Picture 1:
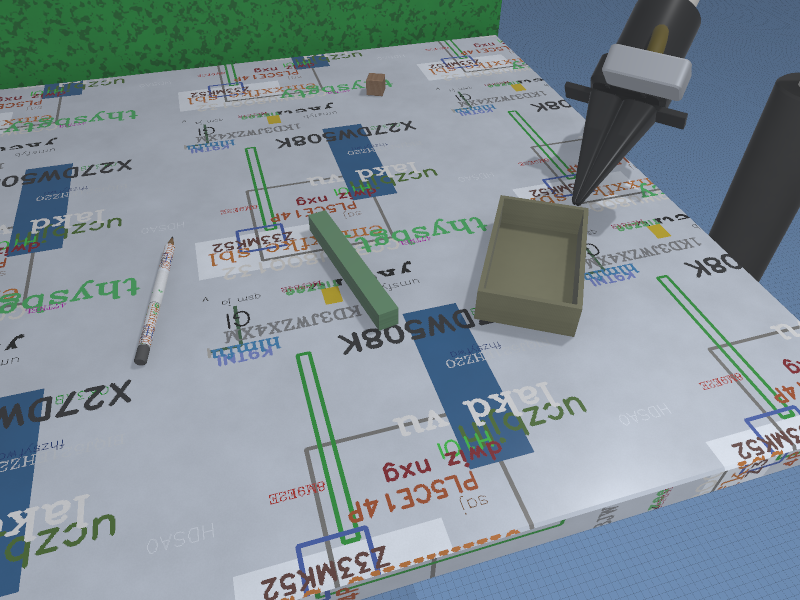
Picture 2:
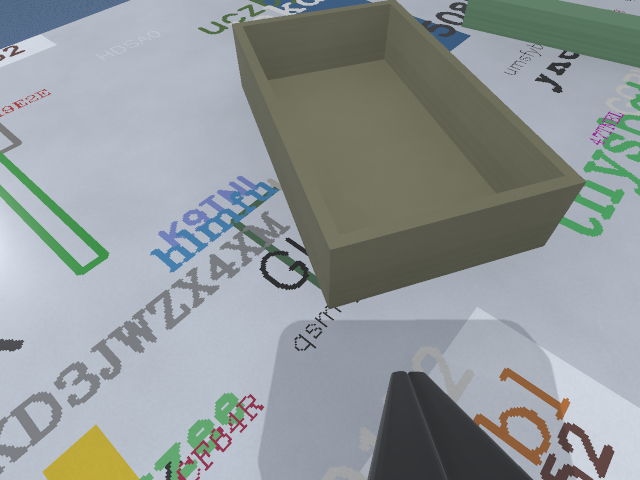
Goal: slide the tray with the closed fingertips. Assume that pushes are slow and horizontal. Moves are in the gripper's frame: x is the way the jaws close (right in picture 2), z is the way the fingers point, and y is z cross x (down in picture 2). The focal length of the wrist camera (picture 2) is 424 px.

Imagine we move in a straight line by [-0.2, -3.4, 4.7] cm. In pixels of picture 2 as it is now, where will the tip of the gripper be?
[380, 208]

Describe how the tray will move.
It slides along with almost no turn.

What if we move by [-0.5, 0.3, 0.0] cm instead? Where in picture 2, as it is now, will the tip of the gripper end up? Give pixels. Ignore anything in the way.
[384, 394]

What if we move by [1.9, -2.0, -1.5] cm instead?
[521, 340]

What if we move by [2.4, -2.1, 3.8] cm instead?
[464, 254]

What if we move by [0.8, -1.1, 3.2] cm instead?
[416, 291]
